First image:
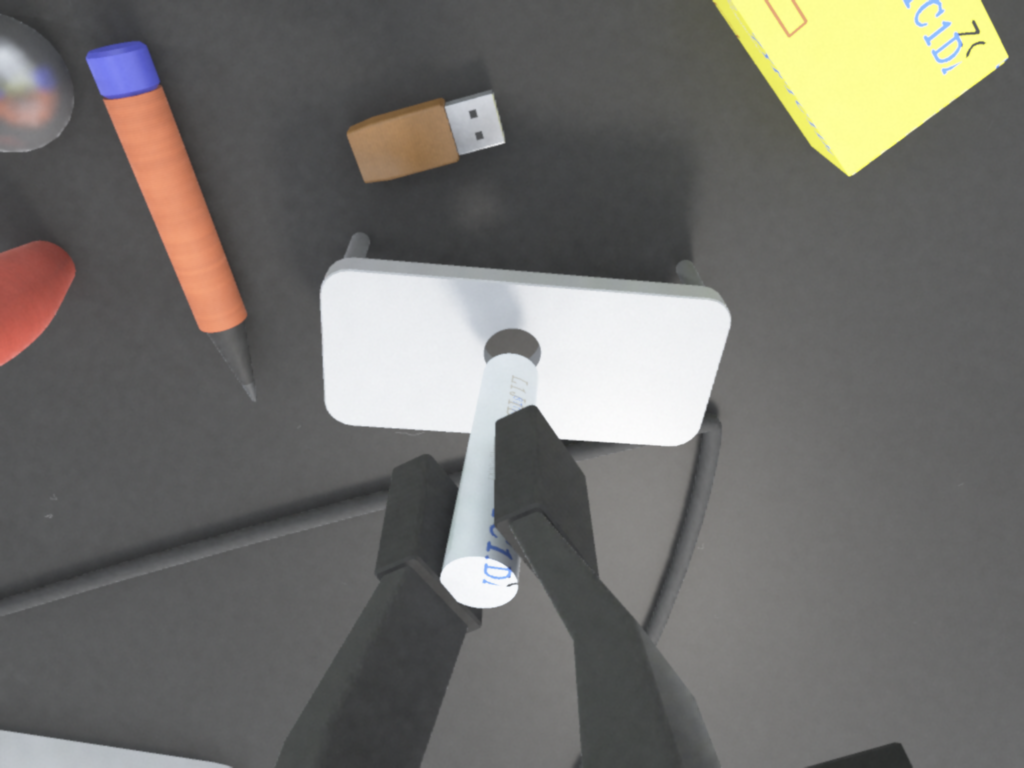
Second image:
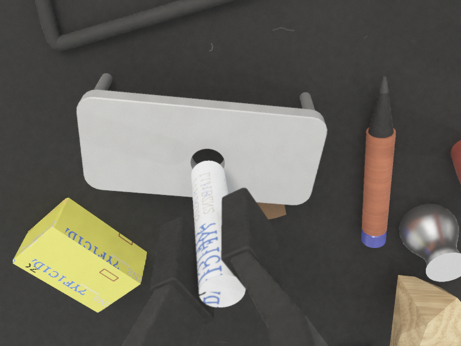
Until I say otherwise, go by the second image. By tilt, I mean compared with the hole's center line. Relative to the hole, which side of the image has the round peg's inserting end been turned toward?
Left
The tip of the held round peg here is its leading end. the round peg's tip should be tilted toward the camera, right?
yes
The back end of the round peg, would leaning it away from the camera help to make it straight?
Yes
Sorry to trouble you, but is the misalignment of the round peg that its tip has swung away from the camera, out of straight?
Yes
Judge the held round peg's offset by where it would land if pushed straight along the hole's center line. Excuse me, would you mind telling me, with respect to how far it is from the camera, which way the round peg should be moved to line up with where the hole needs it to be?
Farther from the camera
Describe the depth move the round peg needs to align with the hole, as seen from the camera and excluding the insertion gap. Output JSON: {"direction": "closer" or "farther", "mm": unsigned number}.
{"direction": "farther", "mm": 1}
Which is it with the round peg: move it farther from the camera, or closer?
Move it farther from the camera, 1 mm.
